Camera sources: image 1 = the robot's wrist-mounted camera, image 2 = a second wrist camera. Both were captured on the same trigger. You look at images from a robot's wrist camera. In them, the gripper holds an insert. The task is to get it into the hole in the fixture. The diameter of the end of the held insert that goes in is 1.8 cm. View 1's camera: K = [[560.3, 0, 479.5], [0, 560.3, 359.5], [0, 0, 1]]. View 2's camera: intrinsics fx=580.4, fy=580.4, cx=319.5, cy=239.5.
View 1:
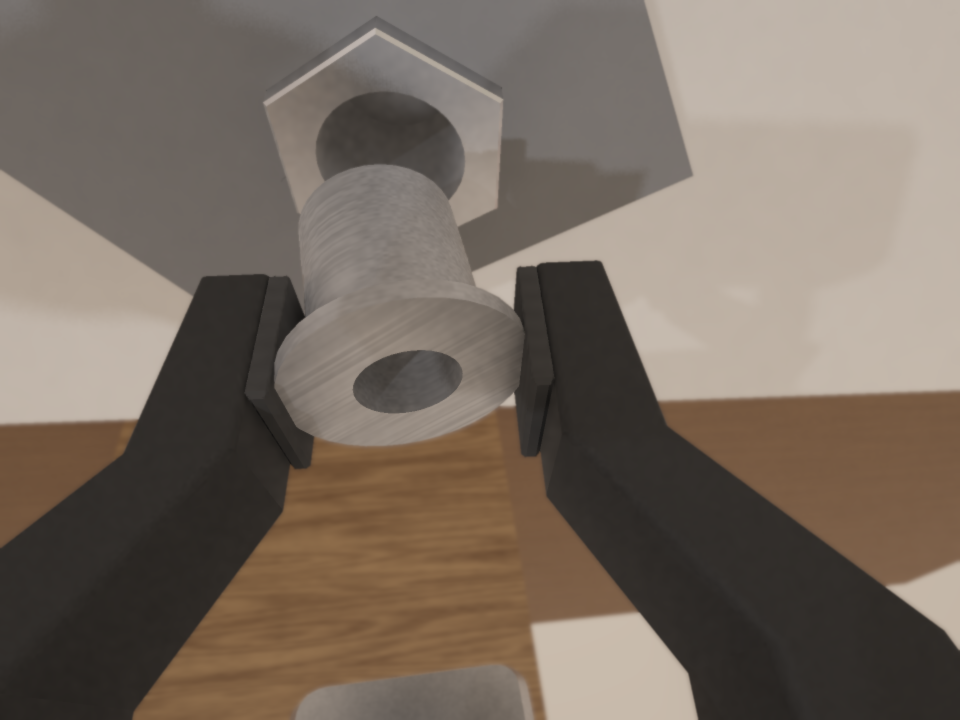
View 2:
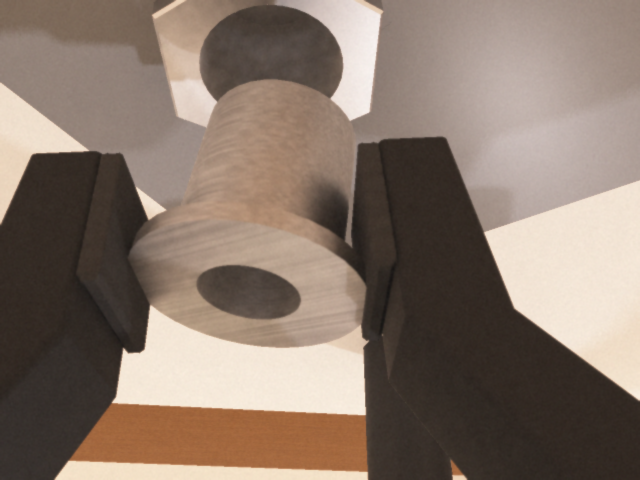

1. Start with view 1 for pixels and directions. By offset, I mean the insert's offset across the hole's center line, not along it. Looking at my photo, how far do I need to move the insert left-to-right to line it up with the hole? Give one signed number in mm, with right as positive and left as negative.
+1 mm
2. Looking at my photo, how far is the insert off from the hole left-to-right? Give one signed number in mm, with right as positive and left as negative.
-1 mm
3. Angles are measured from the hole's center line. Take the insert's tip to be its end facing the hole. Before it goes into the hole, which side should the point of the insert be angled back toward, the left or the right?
It should be angled back toward the right.
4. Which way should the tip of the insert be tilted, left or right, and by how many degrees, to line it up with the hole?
Right, 10 degrees
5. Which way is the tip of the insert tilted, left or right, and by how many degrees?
Left, 10 degrees
